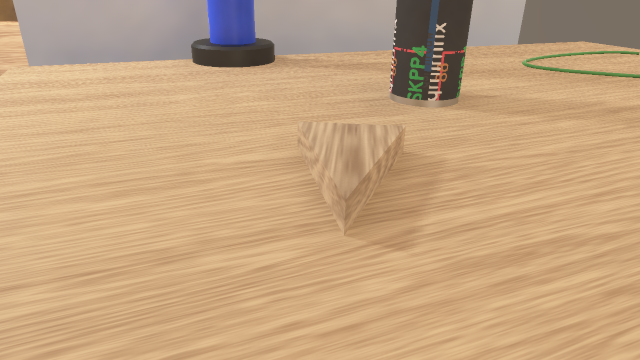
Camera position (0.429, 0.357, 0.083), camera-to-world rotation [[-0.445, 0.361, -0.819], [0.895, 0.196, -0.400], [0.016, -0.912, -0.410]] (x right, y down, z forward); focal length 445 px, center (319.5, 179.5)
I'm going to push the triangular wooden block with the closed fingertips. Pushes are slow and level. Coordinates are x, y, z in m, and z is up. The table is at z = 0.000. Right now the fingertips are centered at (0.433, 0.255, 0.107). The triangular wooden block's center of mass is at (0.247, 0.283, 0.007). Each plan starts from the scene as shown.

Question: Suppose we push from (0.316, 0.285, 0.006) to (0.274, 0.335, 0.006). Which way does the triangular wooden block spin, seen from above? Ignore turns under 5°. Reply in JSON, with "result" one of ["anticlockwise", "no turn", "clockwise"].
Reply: {"result": "anticlockwise"}

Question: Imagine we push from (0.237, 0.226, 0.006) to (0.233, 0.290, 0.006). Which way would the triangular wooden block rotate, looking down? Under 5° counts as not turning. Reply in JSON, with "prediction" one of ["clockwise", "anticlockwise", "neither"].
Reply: {"prediction": "clockwise"}

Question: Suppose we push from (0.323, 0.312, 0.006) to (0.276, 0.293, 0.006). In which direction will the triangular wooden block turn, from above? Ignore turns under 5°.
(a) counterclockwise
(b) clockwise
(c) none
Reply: c

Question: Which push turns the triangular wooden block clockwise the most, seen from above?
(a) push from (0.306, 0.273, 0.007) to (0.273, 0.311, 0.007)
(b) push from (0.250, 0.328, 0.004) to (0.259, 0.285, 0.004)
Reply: (b)

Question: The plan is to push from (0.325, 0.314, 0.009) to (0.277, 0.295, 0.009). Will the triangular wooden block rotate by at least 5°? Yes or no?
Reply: No
